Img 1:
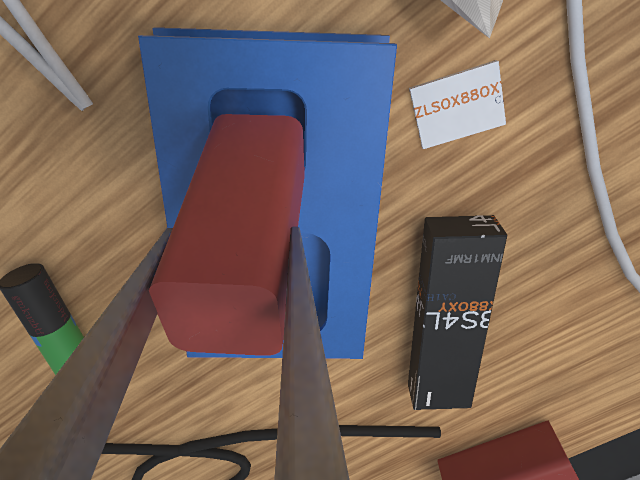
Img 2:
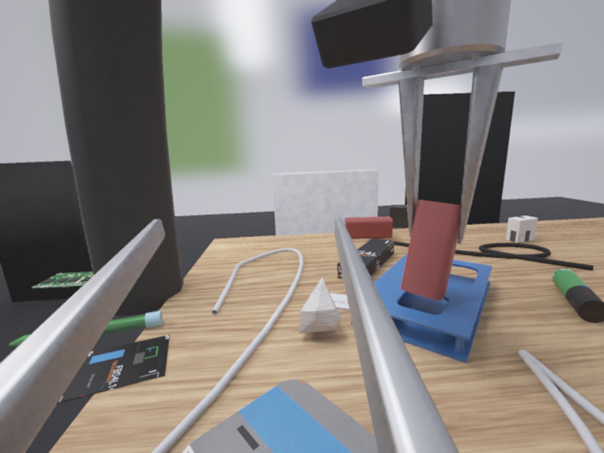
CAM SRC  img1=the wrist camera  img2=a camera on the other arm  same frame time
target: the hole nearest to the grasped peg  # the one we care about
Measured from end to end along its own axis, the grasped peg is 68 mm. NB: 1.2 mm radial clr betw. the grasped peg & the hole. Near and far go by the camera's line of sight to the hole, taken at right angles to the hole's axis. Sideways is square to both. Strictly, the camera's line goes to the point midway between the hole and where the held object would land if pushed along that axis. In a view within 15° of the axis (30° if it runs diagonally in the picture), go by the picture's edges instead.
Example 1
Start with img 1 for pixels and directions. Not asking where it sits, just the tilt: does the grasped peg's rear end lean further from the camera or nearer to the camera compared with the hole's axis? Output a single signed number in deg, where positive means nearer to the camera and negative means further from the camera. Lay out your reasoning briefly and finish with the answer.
If it were straight, the grasped peg would be seen about 22° from end-on
It's seen about 37° from end-on
Its rear end leans 37 - 22 = 15° further from the camera, so its tip points nearer to the camera
Answer: -15

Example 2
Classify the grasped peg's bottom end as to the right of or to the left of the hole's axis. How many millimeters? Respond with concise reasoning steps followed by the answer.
Tip at (260, 153), hole at (258, 137)
Gap along the axis ≈ 5.5 mm
Pushed straight in, it lands at (262, 147)
Its miss has a component of 5.8 px to the right
Scale that way ≈ 2.94 px/mm
Offset = 5.8 / 2.94 = 2.0 mm
Answer: right, 2.0 mm

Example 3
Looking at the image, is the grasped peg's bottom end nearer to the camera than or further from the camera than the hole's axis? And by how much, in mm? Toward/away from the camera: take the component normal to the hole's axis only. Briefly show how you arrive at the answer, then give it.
Img 1: tip at (260, 153), hole at (258, 137)
Img 2: tip at (422, 292), hole at (422, 300)
Let g be the gap along the axis, d the offset away from img 1's camera, and s the offset to the right in img 1
s ≈ 2.0 mm
In img 1 it looks 4.8 mm out along the axis: 0.35 g + 0.94 d - 0.02 s = 4.8
In img 2 it looks 6.6 mm out along the axis: 0.89 g + 0.4 d + 0.22 s = 6.6
Solving: g = 5.5 mm, d = 3.1 mm
Answer: further, 3.1 mm

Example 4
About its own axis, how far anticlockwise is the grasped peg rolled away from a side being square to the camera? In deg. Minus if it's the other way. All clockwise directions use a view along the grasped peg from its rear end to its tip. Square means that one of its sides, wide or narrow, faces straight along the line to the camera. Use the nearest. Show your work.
Across its tip, its midline runs from (217, 151) to (303, 154)
Square to the camera, that would run from (217, 141) to (302, 164)
So it's rolled about 16° anticlockwise
Answer: 16

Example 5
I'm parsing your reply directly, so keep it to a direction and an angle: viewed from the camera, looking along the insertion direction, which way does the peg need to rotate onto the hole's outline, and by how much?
clockwise 2°
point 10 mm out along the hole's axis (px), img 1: (255, 147)
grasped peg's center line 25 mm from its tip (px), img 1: (248, 202)
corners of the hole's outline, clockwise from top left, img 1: (207, 89), (305, 91), (303, 180), (215, 178)
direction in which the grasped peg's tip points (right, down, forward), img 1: [0.06, -0.72, 0.69]
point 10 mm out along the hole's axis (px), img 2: (423, 288)
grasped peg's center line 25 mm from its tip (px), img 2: (429, 260)
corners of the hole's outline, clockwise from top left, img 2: (408, 288), (449, 297), (440, 316), (394, 304)
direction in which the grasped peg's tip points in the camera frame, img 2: [-0.17, 0.98, 0.08]
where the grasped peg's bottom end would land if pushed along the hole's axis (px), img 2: (422, 298)

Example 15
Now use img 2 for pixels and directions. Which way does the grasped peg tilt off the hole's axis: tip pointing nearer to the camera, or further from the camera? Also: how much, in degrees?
nearer, 13°

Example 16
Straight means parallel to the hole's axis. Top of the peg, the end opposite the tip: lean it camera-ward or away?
Camera-ward

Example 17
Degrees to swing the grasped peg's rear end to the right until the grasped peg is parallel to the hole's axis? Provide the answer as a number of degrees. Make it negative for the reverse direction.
-7

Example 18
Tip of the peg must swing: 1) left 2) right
2
